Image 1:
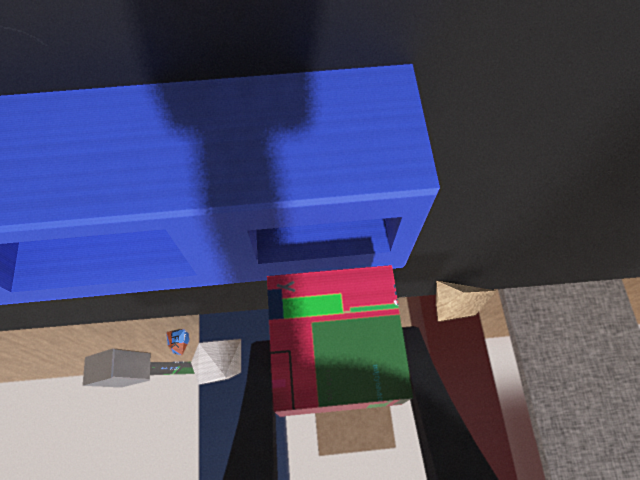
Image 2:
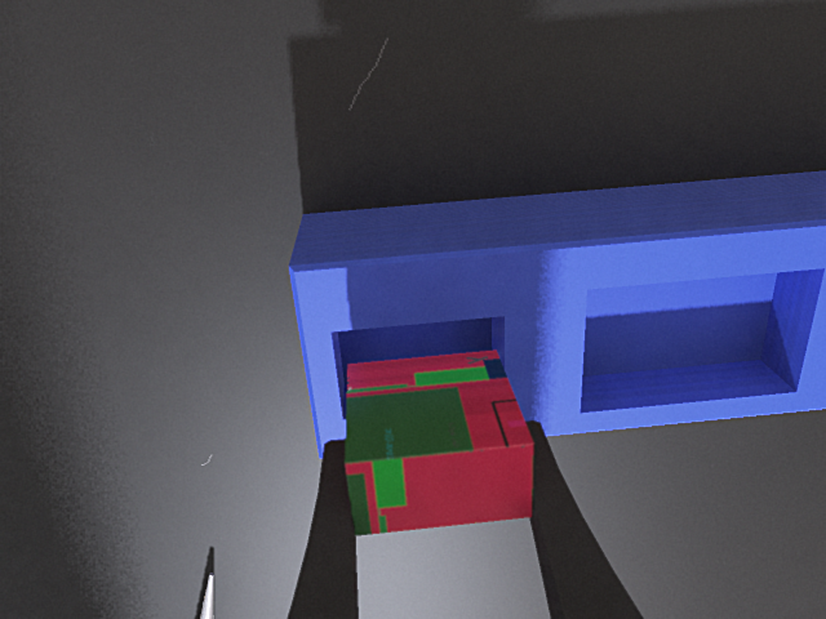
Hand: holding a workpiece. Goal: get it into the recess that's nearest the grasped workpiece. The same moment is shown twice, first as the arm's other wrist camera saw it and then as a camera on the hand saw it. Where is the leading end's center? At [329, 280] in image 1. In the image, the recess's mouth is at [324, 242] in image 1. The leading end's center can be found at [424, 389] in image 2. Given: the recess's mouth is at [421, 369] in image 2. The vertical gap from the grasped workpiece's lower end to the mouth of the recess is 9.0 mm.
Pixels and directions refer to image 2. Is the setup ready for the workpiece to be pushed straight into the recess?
Yes. It's lined up and straight, so slide it straight in.

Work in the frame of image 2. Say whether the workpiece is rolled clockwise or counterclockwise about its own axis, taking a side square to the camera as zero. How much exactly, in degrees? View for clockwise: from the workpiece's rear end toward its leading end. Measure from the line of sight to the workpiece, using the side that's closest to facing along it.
clockwise, 5°
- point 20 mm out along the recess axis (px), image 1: [334, 327]
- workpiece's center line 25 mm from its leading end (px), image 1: [341, 395]
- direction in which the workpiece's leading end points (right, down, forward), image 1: [-0.09, -0.91, 0.40]
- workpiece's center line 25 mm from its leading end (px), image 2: [440, 480]
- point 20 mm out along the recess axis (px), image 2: [431, 430]
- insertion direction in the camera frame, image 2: [-0.07, -0.42, 0.90]
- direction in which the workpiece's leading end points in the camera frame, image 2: [-0.08, -0.42, 0.90]
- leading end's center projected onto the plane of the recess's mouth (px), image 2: [420, 364]
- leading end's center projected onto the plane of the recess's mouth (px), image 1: [325, 244]

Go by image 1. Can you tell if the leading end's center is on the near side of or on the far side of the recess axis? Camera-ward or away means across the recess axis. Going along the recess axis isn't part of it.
far side

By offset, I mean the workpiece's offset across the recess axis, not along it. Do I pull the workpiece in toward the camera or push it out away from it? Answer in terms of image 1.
Pull it in toward the camera, 1.2 mm.
